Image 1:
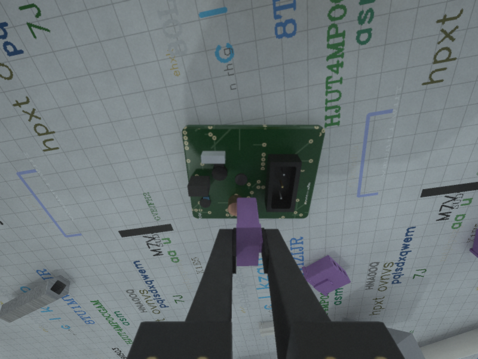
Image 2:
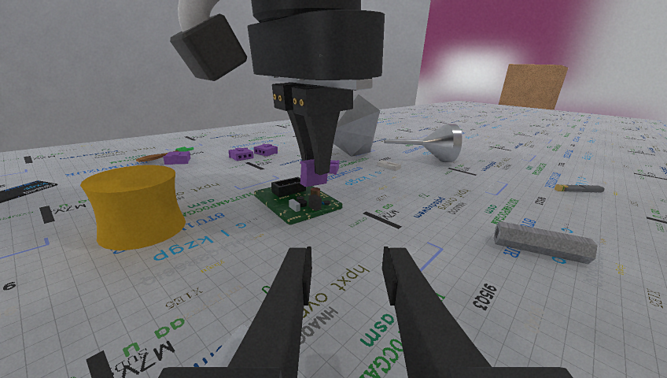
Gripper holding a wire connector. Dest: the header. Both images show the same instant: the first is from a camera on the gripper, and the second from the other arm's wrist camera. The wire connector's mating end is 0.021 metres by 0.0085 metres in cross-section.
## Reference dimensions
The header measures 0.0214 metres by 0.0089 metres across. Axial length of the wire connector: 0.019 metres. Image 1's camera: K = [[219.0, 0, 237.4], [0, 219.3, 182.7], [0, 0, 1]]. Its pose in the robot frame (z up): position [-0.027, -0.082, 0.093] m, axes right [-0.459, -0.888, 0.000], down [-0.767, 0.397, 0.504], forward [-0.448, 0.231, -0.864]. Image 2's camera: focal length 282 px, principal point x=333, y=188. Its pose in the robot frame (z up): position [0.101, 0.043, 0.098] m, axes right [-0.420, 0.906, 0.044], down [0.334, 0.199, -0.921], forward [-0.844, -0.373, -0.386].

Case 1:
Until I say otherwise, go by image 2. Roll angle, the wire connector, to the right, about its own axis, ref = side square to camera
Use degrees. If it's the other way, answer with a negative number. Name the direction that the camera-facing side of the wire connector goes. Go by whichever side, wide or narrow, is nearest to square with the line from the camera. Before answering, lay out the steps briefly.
Across its leading end, its midline runs from x=302, y=185 to x=324, y=182
Square to the camera, that would run from x=300, y=182 to x=326, y=184
So it's rolled about 36° to the right
Answer: 36

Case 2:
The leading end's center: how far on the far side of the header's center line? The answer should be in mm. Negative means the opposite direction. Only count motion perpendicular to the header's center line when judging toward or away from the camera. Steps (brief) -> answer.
Image 2: leading end at x=313, y=183, header at x=288, y=181
Image 1: leading end at x=246, y=215, header at x=283, y=188
Let g be the gap along the axis, d the offset away from image 2's camera, and s the offset to the right in image 2
s ≈ 20.1 mm
In image 2 it looks -1.8 mm out along the axis: 0.93 g + 0.36 d - 0.02 s = -1.8
In image 1 it looks -19.7 mm across the axis (right is positive): 0.6 d - 0.8 s = -19.7
Solving: g = 0.8 mm, d = -6.0 mm
Answer: -6.0

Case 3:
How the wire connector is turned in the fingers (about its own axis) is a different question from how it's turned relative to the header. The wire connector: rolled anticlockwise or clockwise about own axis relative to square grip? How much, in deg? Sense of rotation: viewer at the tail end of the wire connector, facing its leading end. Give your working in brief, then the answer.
Across its leading end, its midline runs from x=302, y=185 to x=324, y=182
Square in the fingers, that would run from x=302, y=185 to x=324, y=182
So it's rolled about 0°
Answer: 0°

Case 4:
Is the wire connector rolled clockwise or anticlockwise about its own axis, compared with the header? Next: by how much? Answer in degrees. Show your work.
Across its leading end, its midline runs from x=302, y=185 to x=324, y=182
Matched to the header, that would run from x=302, y=185 to x=324, y=182
So it's rolled about 0°
Answer: 0°

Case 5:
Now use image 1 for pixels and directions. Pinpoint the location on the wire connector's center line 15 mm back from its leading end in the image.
x=247, y=240

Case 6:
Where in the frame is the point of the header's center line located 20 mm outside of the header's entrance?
x=293, y=218

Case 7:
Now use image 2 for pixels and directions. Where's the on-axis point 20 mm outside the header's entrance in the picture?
x=288, y=158

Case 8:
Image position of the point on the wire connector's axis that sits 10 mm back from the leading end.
x=314, y=171

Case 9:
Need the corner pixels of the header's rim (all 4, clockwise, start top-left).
x=274, y=182, x=297, y=177, x=302, y=181, x=279, y=186

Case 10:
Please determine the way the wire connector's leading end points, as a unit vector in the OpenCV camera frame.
[-0.09, 0.94, 0.34]

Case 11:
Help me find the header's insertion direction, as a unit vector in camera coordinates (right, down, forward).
[-0.04, 0.92, 0.39]

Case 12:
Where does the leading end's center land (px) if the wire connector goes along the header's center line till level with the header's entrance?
x=313, y=184

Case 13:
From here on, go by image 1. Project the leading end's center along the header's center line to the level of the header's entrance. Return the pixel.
x=246, y=214

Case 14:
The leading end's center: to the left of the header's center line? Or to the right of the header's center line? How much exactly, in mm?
left, 18.2 mm
